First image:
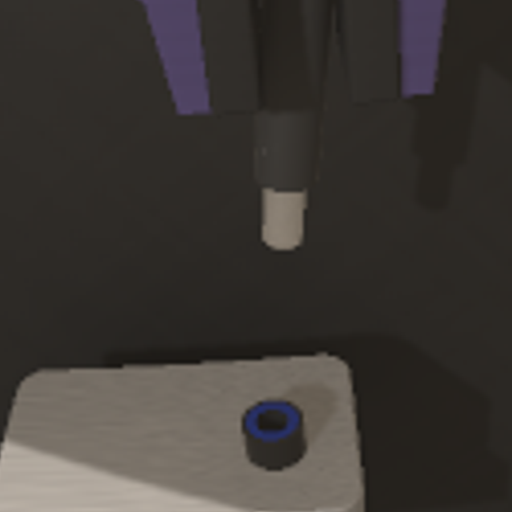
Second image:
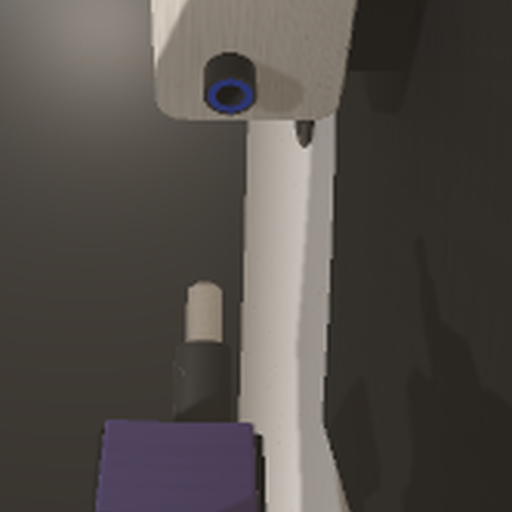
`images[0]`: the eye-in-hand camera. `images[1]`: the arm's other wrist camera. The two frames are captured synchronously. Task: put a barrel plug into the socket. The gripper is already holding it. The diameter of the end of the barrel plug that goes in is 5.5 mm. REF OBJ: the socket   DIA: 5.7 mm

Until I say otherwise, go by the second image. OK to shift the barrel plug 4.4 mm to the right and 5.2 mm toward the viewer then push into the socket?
No. Swing the barrel plug's tail end 8° toward the viewer, pivoting on its leading end. Then make that move, and guide it straight in.

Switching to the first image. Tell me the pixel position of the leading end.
[281, 242]

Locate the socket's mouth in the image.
[272, 421]

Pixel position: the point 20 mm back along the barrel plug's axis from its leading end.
[290, 116]

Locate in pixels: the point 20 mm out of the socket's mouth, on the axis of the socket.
[259, 334]

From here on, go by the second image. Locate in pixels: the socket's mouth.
[230, 95]

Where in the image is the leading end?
[204, 286]

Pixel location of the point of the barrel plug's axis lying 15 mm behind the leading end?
[203, 373]

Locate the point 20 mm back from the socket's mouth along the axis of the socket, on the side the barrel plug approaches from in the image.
[231, 172]

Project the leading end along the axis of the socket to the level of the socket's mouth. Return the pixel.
[208, 114]

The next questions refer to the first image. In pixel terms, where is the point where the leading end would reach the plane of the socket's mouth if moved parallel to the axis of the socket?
[304, 437]
